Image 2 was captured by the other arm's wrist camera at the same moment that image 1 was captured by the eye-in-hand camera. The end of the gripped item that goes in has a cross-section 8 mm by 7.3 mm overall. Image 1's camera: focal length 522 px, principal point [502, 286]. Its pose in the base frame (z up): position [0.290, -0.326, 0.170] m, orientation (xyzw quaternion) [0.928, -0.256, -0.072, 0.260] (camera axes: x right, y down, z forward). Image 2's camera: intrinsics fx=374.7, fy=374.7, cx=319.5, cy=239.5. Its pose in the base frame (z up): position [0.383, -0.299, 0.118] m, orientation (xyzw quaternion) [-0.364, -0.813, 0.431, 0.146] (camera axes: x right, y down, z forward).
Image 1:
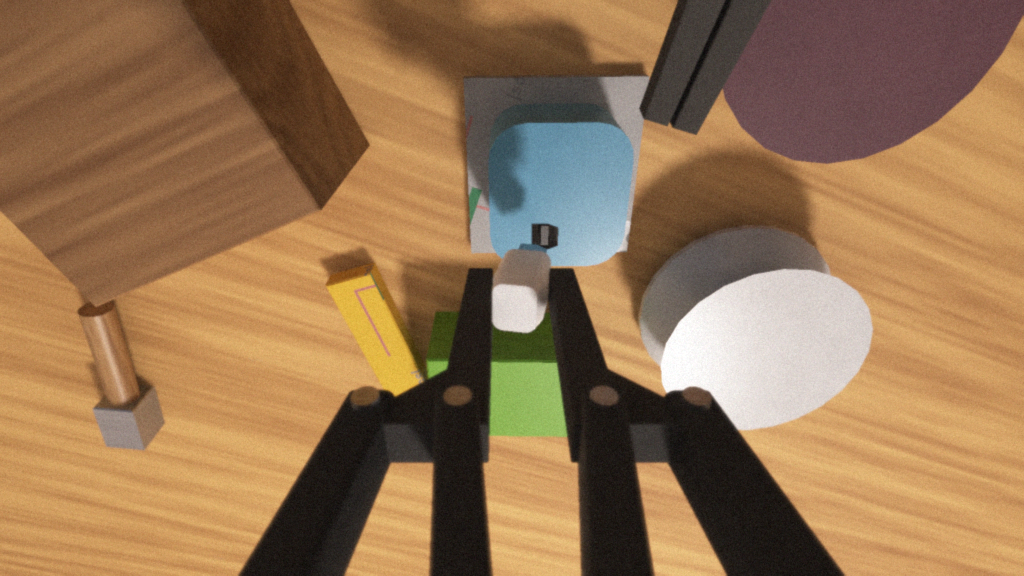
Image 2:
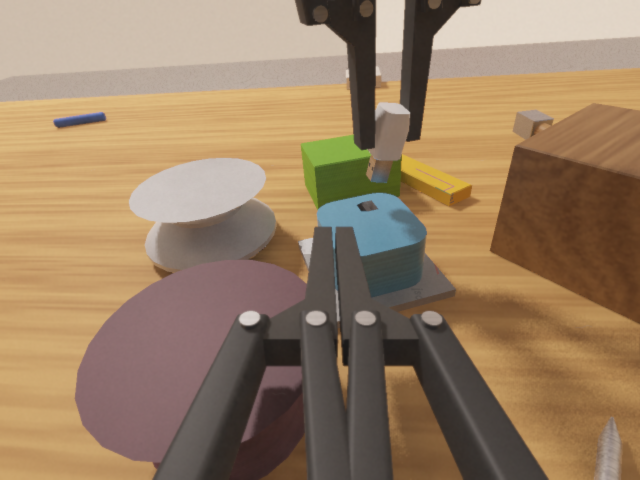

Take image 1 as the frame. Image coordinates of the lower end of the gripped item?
[533, 257]
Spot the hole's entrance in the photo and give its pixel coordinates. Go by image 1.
[544, 236]
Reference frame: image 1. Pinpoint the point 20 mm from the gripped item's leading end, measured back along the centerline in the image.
[522, 287]
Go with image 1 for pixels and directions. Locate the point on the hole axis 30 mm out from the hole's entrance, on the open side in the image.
[553, 289]
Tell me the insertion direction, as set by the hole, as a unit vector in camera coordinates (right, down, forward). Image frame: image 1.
[0.00, -0.52, 0.85]
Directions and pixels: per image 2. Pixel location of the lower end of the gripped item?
[375, 178]
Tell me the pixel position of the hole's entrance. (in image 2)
[366, 206]
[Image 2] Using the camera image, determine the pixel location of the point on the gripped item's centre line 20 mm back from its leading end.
[387, 135]
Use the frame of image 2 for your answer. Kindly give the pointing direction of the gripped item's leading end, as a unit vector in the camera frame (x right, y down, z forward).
[-0.14, 0.77, 0.62]
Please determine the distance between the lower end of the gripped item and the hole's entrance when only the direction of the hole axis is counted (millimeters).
13.7
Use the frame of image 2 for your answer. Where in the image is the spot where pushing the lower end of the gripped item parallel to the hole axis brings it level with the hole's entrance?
[375, 204]
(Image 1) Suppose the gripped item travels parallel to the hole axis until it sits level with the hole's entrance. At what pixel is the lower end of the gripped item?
[531, 235]
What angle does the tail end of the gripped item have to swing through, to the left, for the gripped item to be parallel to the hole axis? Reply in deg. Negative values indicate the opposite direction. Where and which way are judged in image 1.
-10
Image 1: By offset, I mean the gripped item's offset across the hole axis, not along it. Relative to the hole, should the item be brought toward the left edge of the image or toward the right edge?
It should be brought toward the right edge.
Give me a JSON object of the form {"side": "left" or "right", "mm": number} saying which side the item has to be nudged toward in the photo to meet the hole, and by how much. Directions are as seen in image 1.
{"side": "right", "mm": 4.0}
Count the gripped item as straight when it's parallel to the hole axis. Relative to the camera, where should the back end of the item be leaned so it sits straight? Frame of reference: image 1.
Away from the camera
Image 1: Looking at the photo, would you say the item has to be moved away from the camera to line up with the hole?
Yes
